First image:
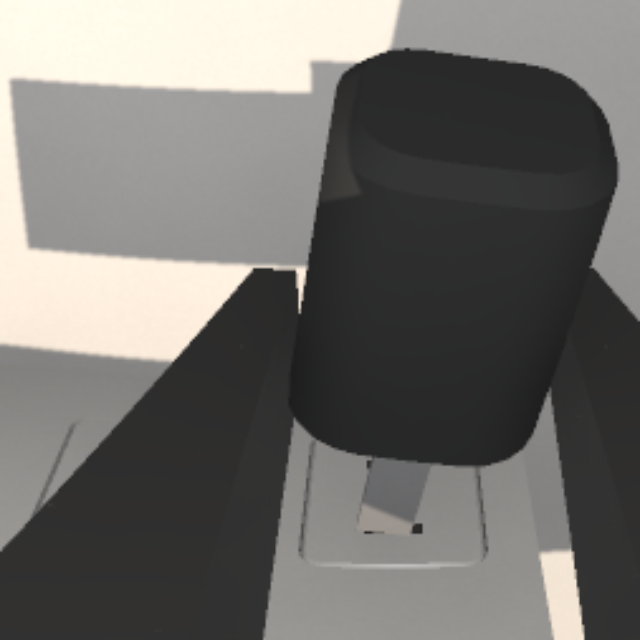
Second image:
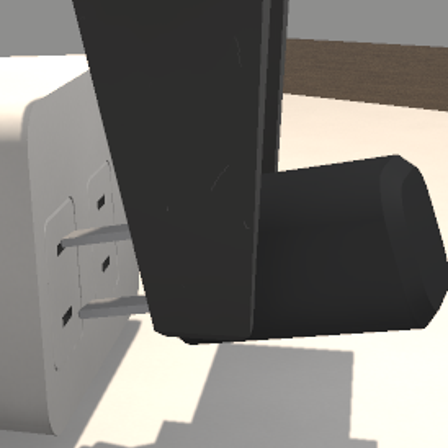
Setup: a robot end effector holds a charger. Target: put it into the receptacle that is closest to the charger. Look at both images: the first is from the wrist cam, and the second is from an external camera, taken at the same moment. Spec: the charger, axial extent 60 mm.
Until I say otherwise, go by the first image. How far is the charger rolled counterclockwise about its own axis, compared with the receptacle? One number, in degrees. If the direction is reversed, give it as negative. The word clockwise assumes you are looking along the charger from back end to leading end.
-1.3

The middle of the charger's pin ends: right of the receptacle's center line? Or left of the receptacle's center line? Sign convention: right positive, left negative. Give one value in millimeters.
-1.0

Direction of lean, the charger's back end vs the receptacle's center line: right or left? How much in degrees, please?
right, 9.1 deg

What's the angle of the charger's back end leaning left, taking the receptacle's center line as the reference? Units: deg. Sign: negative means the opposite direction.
-9.1

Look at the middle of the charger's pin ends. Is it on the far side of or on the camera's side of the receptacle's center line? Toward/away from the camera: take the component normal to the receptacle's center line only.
camera's side

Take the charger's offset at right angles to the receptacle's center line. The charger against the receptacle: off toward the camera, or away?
toward the camera

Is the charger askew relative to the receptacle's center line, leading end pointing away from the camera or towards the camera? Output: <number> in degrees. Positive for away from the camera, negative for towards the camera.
11.3

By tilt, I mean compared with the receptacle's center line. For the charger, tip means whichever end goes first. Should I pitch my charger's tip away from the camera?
No.

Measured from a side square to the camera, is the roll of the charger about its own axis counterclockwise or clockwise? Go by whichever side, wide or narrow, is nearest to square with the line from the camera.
counterclockwise

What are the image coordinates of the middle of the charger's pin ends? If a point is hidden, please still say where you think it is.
[385, 490]

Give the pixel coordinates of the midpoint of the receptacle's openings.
[393, 495]

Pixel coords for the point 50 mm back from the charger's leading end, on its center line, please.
[460, 188]

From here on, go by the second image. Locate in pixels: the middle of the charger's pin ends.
[75, 274]

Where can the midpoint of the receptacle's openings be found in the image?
[64, 281]

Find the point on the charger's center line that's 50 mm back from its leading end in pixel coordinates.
[360, 243]

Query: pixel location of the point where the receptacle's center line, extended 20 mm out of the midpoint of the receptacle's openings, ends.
[177, 286]

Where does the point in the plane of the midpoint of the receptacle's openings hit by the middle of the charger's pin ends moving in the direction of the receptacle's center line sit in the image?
[65, 273]

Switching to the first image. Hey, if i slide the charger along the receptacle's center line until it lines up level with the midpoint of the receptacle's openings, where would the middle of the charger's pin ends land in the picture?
[385, 501]
